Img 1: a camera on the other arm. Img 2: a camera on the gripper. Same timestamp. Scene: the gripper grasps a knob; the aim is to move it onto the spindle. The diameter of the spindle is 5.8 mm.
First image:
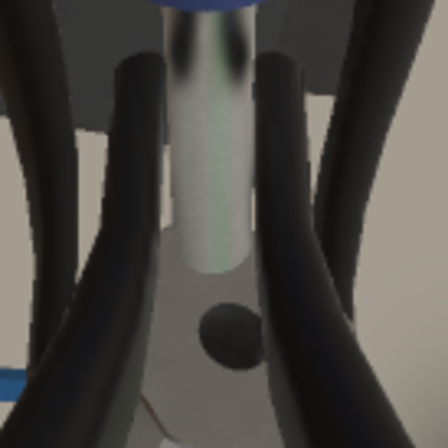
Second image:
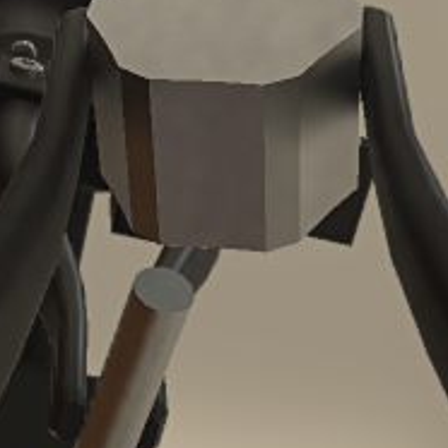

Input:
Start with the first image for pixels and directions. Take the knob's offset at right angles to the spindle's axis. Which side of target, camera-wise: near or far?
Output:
Far.
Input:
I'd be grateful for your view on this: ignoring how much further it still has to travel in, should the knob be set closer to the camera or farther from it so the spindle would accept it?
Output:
closer
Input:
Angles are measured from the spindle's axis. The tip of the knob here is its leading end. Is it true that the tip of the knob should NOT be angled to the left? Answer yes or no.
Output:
no
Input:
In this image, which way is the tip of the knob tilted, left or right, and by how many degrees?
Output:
Right, 18.3 degrees
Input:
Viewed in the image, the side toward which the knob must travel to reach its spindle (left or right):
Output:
Left
